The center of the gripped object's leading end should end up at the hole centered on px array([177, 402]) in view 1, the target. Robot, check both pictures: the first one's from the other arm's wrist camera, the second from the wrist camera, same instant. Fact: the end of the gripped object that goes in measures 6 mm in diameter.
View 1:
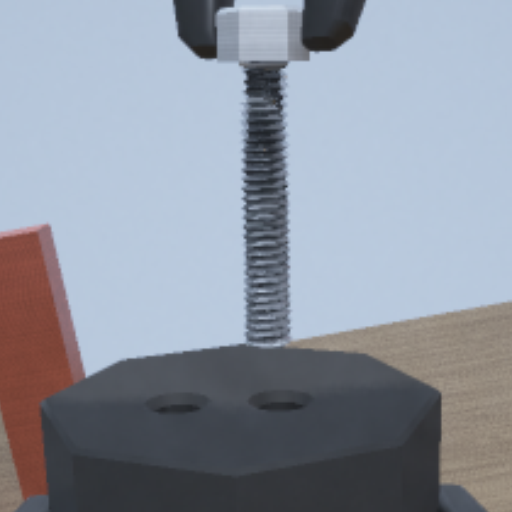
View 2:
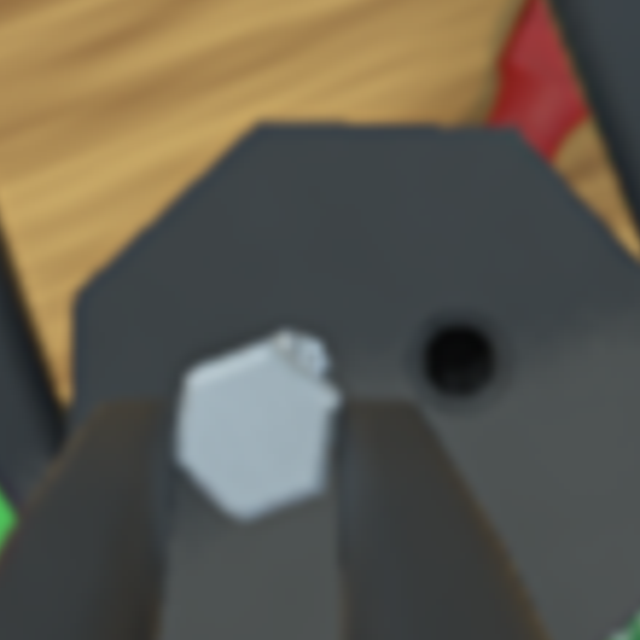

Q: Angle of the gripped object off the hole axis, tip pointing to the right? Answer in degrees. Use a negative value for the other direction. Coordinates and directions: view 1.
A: -1
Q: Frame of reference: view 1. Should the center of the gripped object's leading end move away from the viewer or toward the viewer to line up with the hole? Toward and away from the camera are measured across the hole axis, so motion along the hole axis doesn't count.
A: away
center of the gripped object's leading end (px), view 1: [268, 342]
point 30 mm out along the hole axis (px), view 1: [165, 176]
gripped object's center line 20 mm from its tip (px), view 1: [265, 182]
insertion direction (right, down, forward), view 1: [0.02, 0.96, 0.27]
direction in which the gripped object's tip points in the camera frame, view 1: [0.01, 0.96, 0.28]
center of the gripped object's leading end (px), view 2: [291, 370]
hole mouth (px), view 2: [459, 362]
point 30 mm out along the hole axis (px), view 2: [471, 406]
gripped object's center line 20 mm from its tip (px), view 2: [275, 399]
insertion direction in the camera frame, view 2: [0.04, -0.01, 1.00]
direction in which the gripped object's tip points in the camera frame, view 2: [0.05, -0.01, 1.00]
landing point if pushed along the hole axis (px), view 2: [296, 359]
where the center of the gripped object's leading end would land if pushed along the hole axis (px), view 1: [269, 412]
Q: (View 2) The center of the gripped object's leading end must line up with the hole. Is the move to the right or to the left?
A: right
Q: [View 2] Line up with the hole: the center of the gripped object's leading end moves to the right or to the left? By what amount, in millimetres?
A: 13 mm right
